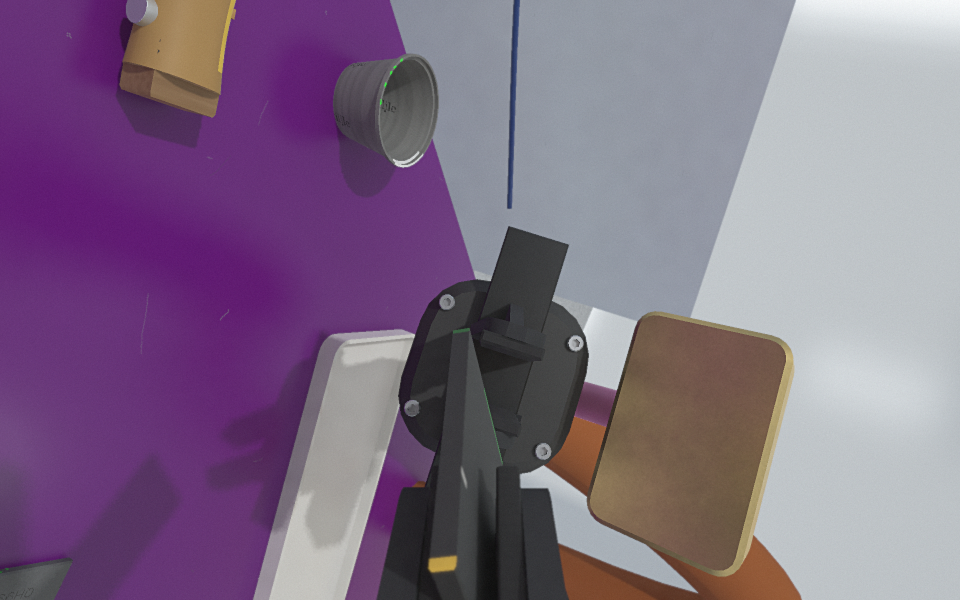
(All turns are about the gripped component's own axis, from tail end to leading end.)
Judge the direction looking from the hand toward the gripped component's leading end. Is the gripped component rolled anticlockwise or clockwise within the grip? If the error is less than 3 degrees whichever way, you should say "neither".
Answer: anticlockwise

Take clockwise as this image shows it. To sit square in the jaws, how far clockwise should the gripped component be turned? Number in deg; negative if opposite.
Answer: +11
